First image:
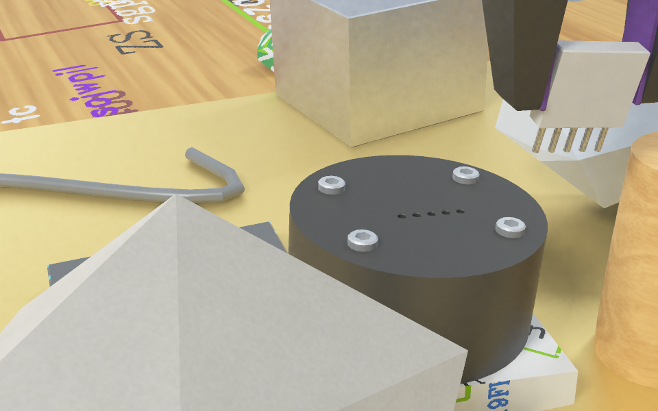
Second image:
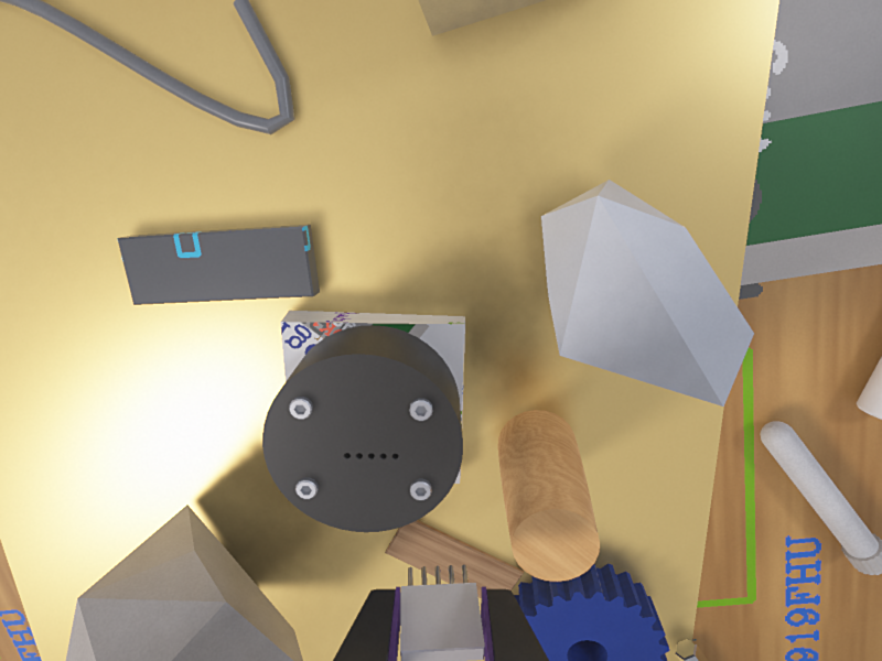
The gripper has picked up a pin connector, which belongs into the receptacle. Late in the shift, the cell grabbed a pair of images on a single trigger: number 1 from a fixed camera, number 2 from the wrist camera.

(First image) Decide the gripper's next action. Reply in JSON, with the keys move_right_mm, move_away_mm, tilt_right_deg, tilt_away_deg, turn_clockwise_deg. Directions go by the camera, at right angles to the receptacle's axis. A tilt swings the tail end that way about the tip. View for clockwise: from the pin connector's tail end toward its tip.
{"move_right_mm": -26.0, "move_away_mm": 7.9, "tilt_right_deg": -7, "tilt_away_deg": 6, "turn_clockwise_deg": 1}
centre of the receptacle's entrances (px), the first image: (431, 213)
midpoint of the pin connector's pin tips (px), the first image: (566, 150)
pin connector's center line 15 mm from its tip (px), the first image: (588, 84)
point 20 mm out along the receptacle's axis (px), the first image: (440, 131)
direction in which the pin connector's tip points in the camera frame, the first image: [-0.14, 0.81, 0.57]
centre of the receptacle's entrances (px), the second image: (371, 456)
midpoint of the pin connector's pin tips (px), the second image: (437, 567)
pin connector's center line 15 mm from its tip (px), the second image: (440, 621)
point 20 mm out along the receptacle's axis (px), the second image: (361, 498)
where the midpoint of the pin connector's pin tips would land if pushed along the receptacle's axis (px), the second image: (437, 512)
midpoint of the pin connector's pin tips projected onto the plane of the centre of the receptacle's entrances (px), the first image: (548, 248)
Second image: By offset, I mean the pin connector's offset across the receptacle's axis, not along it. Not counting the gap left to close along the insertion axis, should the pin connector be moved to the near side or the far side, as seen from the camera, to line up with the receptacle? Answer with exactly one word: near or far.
near
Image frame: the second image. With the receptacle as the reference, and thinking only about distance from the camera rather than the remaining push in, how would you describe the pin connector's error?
Further from the camera than the target
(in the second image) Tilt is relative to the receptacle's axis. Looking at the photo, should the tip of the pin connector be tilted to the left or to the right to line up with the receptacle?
To the right.
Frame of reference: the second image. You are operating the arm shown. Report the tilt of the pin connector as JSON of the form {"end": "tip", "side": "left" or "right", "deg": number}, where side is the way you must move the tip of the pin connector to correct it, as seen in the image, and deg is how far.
{"end": "tip", "side": "right", "deg": 4}
